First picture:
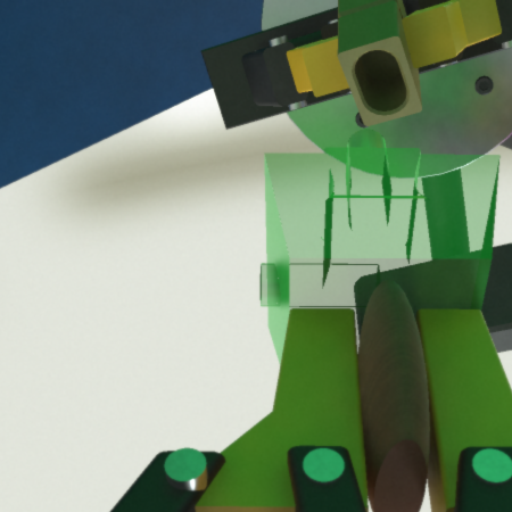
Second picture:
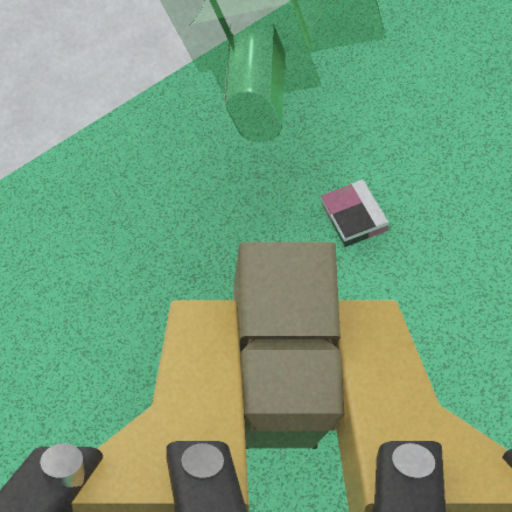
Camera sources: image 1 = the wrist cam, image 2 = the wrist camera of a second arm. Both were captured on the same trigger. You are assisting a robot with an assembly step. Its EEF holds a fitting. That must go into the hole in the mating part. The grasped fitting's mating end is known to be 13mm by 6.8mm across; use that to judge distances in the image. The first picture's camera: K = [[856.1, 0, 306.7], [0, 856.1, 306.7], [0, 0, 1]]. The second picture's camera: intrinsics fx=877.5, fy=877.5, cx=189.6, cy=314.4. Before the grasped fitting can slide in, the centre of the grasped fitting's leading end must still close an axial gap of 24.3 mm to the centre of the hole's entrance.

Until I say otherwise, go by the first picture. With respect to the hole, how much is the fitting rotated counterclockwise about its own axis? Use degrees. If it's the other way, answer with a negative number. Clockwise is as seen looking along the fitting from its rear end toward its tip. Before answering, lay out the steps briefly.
Across its tip, its midline runs from (347, 159) to (383, 159)
Matched to the hole, that would run from (347, 164) to (382, 153)
So it's rolled about 21° clockwise
Answer: -21

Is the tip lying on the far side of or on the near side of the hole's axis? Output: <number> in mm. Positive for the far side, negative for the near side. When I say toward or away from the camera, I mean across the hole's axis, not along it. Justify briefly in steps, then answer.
The first picture: tip at (365, 159), hole at (381, 83)
The second picture: tip at (253, 118), hole at (280, 267)
Let g be the gap along the axis, d the offset away from the first picture's camera, and s the offset to the right in the first picture
s ≈ -3.6 mm
In the first picture it looks 13.0 mm out along the axis: 0.58 g + 0.81 d + 0.01 s = 13.0
In the second picture it looks 22.2 mm out along the axis: 0.94 g + 0.33 d + 0.05 s = 22.2
Solving: g = 24.3 mm, d = -1.3 mm
Answer: -1.3

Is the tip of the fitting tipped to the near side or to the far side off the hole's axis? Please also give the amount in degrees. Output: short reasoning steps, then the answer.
Tip at (365, 159)
50 mm back along its center line: (385, 359)
If it were straight, that would be at (371, 390)
The difference has a component of 27.5 px to the near side
At about 4.17 px/mm, that's 27.5 / 4.17 = 6.6 mm
Its rear end leans asin(6.6 / 50) = 8° that way, so its tip points to the far side
Answer: 8 degrees to the far side

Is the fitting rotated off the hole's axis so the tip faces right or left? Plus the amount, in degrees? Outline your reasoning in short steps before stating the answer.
Tip at (365, 159)
50 mm back along its center line: (385, 359)
If it were straight, that would be at (371, 390)
The difference has a component of 15.8 px right
At about 7.2 px/mm, that's 15.8 / 7.2 = 2.2 mm
Its rear end leans asin(2.2 / 50) = 3° that way, so its tip points left
Answer: 3 degrees left
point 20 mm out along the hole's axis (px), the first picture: (384, 148)
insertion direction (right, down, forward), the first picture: [0.02, -0.77, 0.64]
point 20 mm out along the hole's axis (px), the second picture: (276, 137)
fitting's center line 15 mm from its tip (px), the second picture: (258, 38)
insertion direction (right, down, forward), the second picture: [0.00, 0.96, -0.29]
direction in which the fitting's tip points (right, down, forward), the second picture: [-0.08, 0.91, -0.40]
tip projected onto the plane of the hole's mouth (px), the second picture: (257, 272)
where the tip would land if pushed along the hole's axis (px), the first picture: (362, 78)

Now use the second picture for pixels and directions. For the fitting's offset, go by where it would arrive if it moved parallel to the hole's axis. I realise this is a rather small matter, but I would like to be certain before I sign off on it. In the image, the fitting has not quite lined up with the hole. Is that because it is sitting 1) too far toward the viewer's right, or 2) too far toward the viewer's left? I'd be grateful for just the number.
2
